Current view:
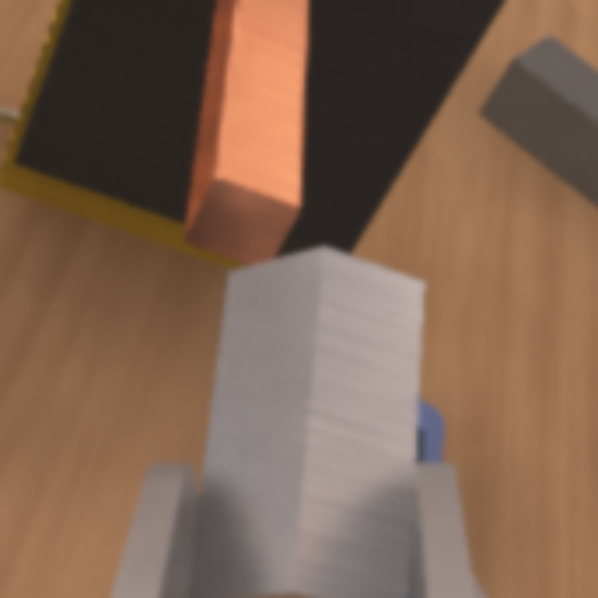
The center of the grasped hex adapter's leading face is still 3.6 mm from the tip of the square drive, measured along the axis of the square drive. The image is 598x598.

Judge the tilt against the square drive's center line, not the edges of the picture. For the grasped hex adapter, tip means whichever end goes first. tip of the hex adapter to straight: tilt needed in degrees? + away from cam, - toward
+18°
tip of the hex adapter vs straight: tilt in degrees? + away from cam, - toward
-18°
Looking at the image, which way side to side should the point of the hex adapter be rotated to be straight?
Left
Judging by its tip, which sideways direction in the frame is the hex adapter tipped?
Right
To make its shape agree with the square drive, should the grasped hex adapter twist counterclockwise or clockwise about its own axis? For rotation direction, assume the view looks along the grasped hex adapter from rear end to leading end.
Counterclockwise
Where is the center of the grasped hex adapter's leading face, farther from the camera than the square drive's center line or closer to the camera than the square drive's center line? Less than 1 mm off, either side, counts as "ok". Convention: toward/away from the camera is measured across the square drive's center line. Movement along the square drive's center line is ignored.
Farther
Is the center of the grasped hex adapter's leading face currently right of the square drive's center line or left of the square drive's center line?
Right
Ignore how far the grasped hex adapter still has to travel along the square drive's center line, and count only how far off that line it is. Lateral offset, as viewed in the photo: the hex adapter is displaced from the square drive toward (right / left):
Right
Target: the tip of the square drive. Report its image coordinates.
[241, 224]
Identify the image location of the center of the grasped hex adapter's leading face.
[328, 303]
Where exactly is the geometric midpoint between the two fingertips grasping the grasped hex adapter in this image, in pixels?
[305, 513]
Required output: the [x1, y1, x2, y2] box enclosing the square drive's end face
[182, 175, 301, 271]
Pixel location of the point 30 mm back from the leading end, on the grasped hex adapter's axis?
[304, 574]
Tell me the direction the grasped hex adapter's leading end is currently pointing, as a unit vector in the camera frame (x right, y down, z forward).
[0.07, -0.89, 0.45]
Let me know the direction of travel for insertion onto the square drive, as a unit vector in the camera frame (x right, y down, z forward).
[0.00, -0.71, 0.71]
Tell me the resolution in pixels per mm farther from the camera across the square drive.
7.5
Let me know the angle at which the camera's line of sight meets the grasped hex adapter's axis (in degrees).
60 degrees
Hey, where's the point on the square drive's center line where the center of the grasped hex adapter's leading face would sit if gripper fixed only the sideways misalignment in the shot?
[239, 247]
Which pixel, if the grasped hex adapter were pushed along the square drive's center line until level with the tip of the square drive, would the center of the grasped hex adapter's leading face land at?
[328, 280]
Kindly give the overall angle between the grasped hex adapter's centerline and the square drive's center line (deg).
18 degrees
